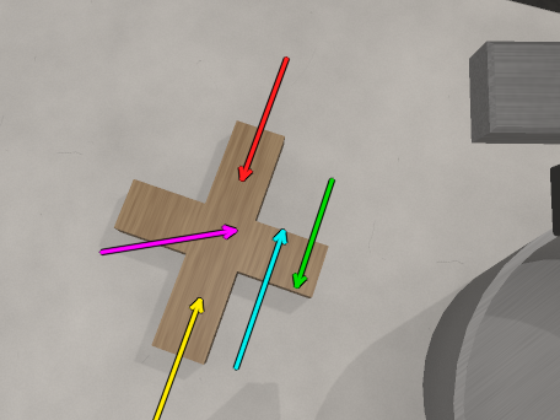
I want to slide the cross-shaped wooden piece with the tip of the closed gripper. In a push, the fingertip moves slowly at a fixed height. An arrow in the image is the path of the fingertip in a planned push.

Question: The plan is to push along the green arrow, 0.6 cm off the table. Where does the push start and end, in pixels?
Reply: From (332, 180) to (296, 285)

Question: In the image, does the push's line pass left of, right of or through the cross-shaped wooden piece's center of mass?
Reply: Right of it

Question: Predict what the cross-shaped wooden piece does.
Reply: It slides, and turns clockwise by about 30° (seen from above).
